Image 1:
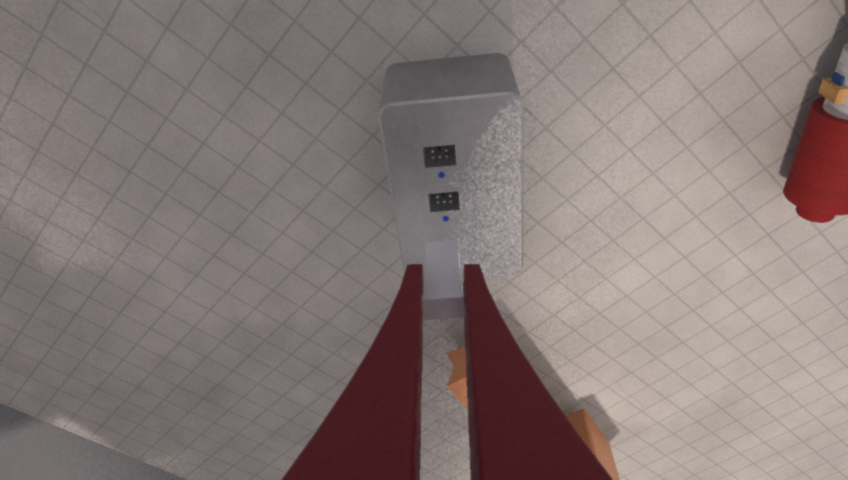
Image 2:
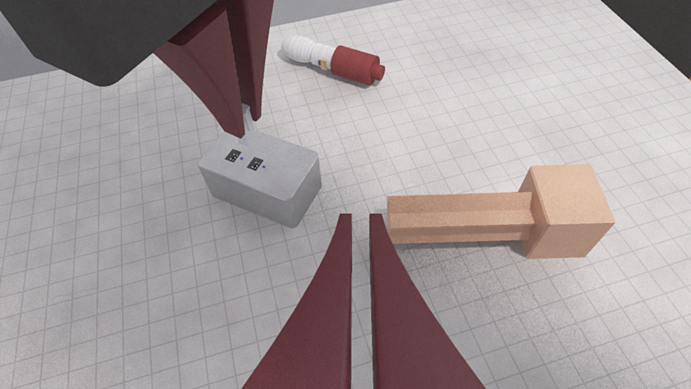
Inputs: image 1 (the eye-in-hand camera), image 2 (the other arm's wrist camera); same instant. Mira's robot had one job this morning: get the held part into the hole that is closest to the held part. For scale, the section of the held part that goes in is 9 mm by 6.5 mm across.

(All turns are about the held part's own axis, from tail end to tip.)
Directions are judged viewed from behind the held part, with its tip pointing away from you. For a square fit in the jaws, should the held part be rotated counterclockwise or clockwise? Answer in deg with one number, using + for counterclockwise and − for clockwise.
-5
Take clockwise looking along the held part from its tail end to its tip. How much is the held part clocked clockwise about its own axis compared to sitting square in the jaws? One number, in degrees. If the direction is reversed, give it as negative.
-5
